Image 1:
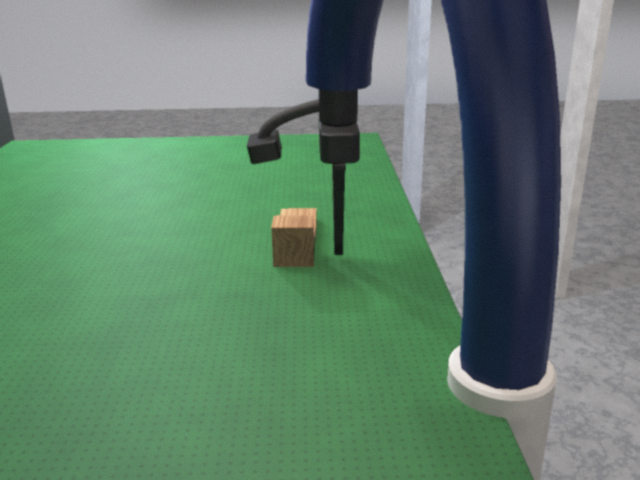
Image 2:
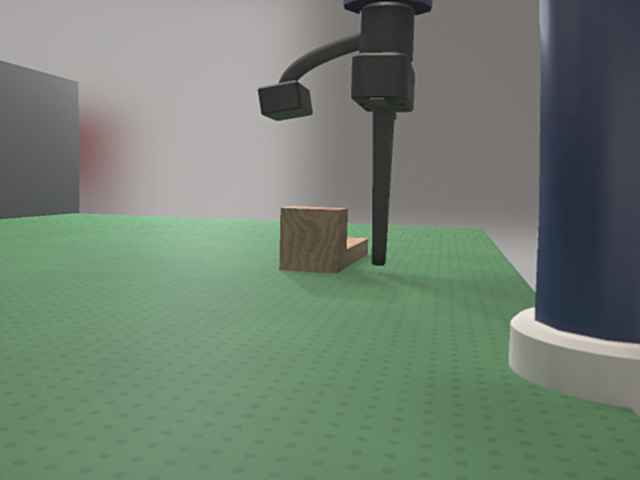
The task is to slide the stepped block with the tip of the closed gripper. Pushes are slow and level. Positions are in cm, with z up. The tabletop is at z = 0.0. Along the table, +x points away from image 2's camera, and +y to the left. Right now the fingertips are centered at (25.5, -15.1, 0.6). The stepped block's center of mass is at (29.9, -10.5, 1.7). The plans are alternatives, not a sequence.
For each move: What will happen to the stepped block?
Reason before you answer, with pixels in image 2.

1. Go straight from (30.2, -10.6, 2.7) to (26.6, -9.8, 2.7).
Center of mass: (324, 244)
Path: (325, 233) to (315, 236)
The line of the push goes through the center of mass.
That leaves almost no lever to turn it.
Answer: It slides along with almost no turn.

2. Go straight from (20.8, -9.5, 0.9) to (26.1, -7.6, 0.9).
Center of mass: (324, 244)
Path: (310, 267) to (289, 258)
Looking along the push, its line passes 4.0 cm left of the center of mass.
Pushing on the left turns it clockwise.
Answer: It slides, and turns clockwise by about 10° (seen from above).

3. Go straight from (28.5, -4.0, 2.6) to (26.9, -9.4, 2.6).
Center of mass: (324, 244)
Path: (249, 234) to (311, 238)
Looking along the push, its line passes 3.2 cm right of the center of mass.
Pushing on the right turns it counterclockwise.
Answer: It slides, and turns counterclockwise by about 15° (seen from above).

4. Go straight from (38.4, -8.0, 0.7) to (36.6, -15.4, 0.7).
Center of mass: (324, 244)
Path: (298, 245) to (371, 249)
Looking along the push, its line passes 7.7 cm left of the center of mass.
Pushing on the left turns it clockwise.
Answer: It slides, and turns clockwise by about 35° (seen from above).

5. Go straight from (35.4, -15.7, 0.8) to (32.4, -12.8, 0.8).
Center of mass: (324, 244)
Path: (376, 249) to (348, 252)
Looking along the push, its line passes 0.1 cm right of the center of mass.
The fingertip meets that side 60° from head-on, so it slides along it, and the force ends up right of the center of mass.
That turns it counterclockwise.
Answer: It slides, and turns counterclockwise by about 10° (seen from above).

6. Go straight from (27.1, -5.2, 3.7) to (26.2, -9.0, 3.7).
Center of mass: (324, 244)
Path: (263, 223) to (307, 225)
Looking along the push, its line passes 3.9 cm right of the center of mass.
Pushing on the right turns it counterclockwise.
Answer: It slides, and turns counterclockwise by about 15° (seen from above).

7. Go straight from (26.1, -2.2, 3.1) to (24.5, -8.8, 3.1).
Center of mass: (324, 244)
Path: (225, 229) to (304, 233)
Looking along the push, its line passes 5.6 cm right of the center of mass.
Pushing on the right turns it counterclockwise.
Answer: It slides, and turns counterclockwise by about 15° (seen from above).

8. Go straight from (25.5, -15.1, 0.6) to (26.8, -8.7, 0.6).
Center of mass: (324, 244)
Path: (378, 265) to (302, 261)
Looking along the push, its line passes 3.4 cm left of the center of mass.
Pushing on the left turns it clockwise.
Answer: It slides, and turns clockwise by about 25° (seen from above).
